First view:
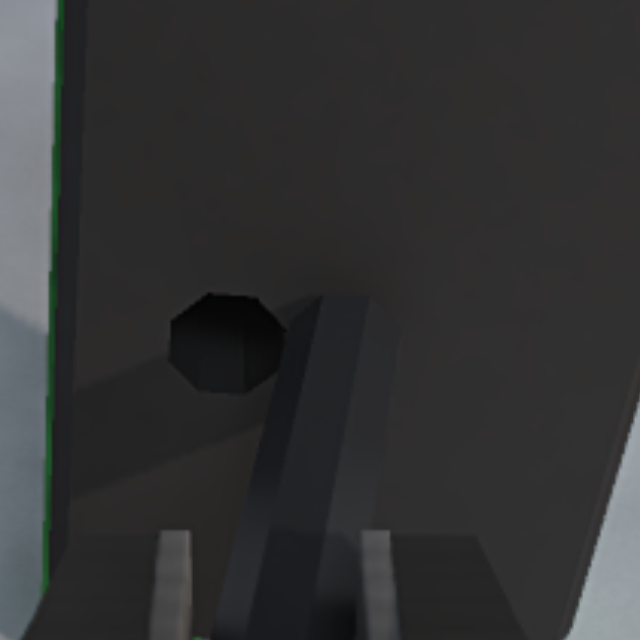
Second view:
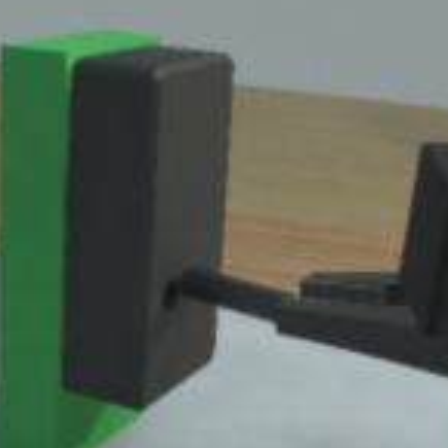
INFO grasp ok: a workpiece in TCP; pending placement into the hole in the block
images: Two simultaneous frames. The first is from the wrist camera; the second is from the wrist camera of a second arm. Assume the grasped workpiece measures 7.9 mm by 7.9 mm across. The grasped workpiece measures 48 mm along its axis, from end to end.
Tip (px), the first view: (345, 342)
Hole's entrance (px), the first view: (226, 345)
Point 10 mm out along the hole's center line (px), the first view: (227, 423)
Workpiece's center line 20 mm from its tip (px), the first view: (313, 505)
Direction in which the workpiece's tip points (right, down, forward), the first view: [0.13, -0.64, 0.75]
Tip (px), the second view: (188, 281)
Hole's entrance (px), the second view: (170, 294)
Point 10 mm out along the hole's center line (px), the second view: (205, 302)
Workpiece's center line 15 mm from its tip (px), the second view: (236, 295)
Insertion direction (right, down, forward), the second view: [-0.83, -0.17, 0.52]
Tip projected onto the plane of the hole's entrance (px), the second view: (186, 280)
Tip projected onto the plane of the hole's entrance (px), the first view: (345, 336)
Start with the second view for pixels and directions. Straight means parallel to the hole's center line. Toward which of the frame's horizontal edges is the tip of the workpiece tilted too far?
Toward the top edge
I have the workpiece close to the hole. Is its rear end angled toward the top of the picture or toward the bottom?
Bottom
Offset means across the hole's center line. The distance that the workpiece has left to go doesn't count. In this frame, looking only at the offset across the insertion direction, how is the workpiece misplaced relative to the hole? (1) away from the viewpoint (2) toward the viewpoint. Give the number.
1
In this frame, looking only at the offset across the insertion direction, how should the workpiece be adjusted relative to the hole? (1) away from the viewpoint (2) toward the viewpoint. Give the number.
2
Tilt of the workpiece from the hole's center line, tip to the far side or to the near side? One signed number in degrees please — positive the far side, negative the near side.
8.6
